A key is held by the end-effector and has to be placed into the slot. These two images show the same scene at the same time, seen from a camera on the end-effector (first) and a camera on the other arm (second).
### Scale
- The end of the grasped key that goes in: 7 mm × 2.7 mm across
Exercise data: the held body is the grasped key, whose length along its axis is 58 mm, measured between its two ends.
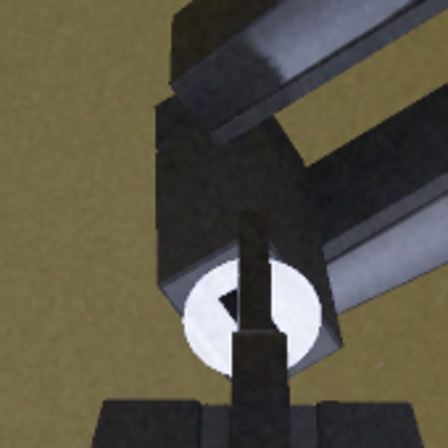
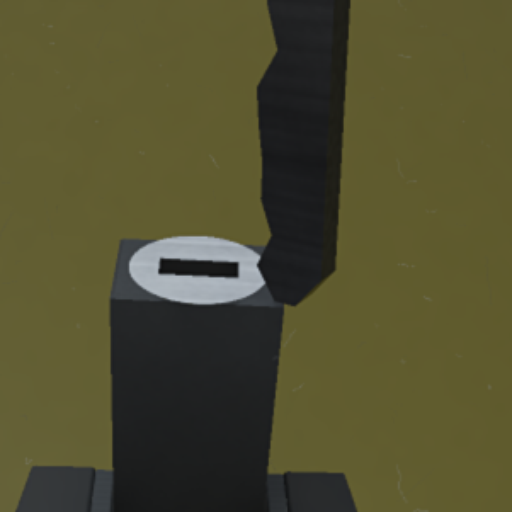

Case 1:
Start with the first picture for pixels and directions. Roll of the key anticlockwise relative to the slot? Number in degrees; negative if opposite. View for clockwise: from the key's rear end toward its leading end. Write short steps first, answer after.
Across its leading end, its midline runs from (238, 225) to (267, 226)
Matched to the slot, that would run from (240, 232) to (265, 219)
So it's rolled about 33° clockwise
Answer: -33
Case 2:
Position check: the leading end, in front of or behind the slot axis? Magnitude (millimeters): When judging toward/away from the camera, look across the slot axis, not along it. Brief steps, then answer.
The first picture: leading end at (253, 225), slot at (252, 318)
The second picture: leading end at (292, 298), slot at (199, 268)
Let g be the gap along the axis, d the offset away from the first picture's camera, and s the offset to the right in the first picture
s ≈ 1.2 mm
In the first picture it looks -8.5 mm out along the axis: 0.49 g + 0.87 d - 0.01 s = -8.5
In the second picture it looks -2.2 mm out along the axis: 0.88 g + 0.21 d - 0.43 s = -2.2
Solving: g = 0.5 mm, d = -10.0 mm
Answer: In front, 10.0 mm
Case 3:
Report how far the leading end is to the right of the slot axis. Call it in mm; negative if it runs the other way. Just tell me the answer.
1.2
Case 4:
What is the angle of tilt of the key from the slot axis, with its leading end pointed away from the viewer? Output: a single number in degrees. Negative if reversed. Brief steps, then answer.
Leading end at (253, 225)
30 mm back along its center line: (254, 432)
If it were straight, that would be at (276, 399)
The difference has a component of 31.8 px away from the viewer
At about 11.13 px/mm, that's 31.8 / 11.13 = 2.9 mm
Its rear end leans asin(2.9 / 30) = 6° that way, so its leading end points toward the viewer
Answer: -6
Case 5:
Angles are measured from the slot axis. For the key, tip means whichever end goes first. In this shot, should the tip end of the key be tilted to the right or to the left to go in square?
It should be tilted to the left.
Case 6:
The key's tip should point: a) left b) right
a
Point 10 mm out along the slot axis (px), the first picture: (258, 373)
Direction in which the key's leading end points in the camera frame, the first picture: [-0.05, -0.58, 0.81]
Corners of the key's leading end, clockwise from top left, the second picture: (274, 301), (289, 290), (309, 295), (294, 306)
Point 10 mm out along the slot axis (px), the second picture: (203, 167)
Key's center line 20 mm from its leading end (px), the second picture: (299, 67)
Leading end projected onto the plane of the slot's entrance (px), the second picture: (291, 301)
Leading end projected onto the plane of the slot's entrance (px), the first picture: (252, 224)
